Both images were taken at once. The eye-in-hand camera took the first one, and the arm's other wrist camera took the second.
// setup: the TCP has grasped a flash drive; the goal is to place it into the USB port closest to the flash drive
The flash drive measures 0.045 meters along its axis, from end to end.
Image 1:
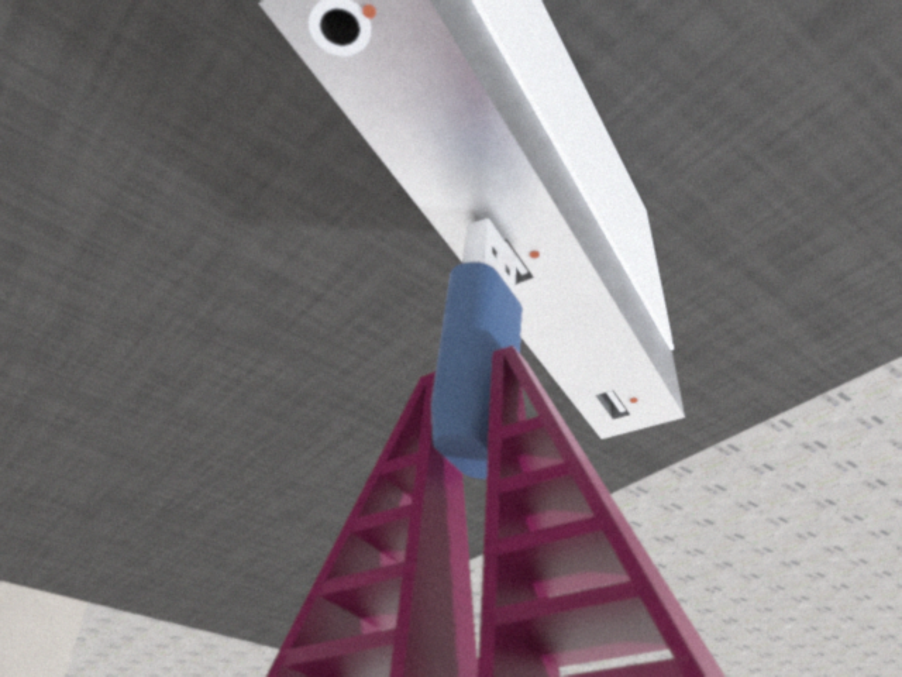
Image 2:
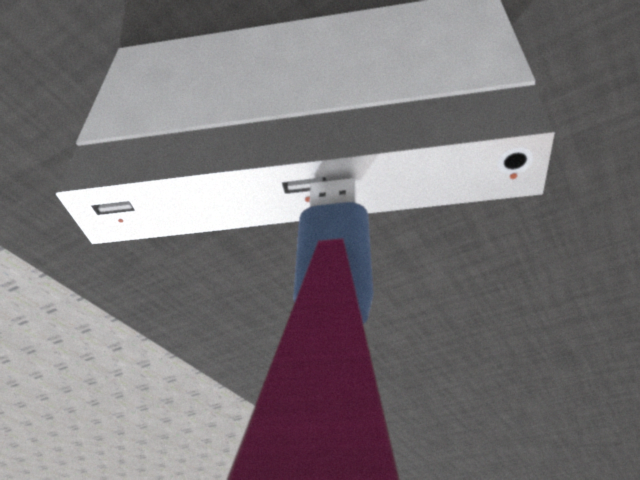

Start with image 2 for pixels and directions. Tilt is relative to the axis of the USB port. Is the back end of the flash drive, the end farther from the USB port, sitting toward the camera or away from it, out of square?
Toward the camera
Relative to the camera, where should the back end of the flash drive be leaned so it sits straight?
Away from the camera
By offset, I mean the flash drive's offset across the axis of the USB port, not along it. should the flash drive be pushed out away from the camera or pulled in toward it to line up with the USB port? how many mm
pushed out away from the camera, 1.1 mm
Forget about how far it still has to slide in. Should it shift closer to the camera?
No
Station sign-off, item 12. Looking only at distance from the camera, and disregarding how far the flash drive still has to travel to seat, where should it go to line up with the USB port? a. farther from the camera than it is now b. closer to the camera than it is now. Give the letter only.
a
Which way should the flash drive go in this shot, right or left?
It should go left.
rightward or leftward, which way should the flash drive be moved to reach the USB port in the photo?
leftward
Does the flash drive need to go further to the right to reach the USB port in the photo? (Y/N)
N
